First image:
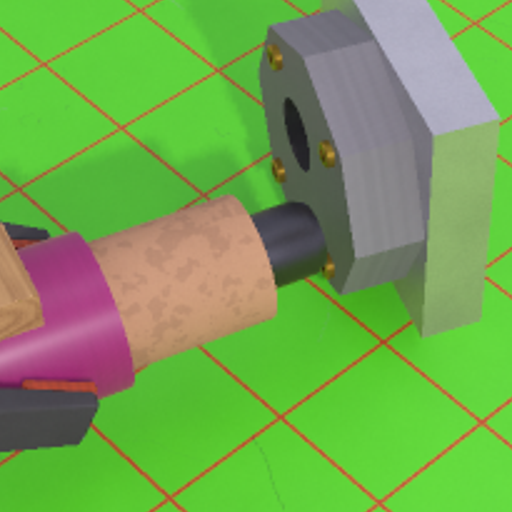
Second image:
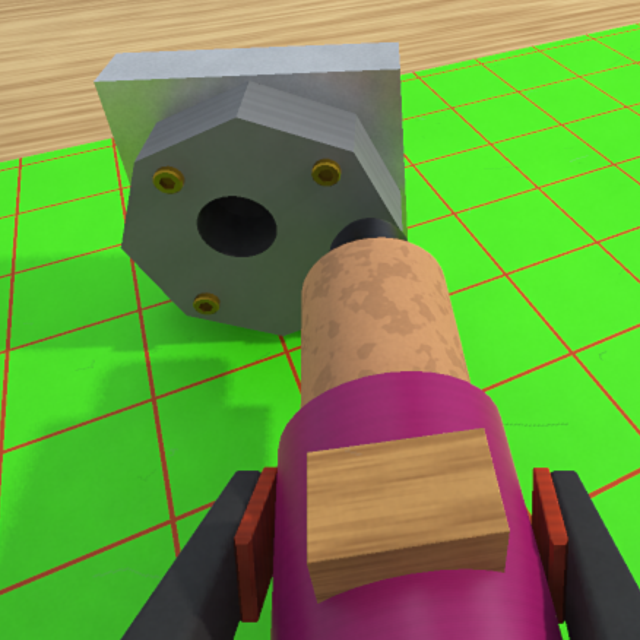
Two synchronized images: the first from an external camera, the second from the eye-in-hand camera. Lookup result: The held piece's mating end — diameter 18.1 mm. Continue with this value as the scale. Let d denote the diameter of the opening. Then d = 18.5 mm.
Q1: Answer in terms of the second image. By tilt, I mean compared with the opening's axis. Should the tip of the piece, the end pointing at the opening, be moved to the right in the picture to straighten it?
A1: Yes
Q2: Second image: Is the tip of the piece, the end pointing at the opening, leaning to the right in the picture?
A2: No
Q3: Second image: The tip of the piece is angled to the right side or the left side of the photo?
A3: It is angled to the left side.
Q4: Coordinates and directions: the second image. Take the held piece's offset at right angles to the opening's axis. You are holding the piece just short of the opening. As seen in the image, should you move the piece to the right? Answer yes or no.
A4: No
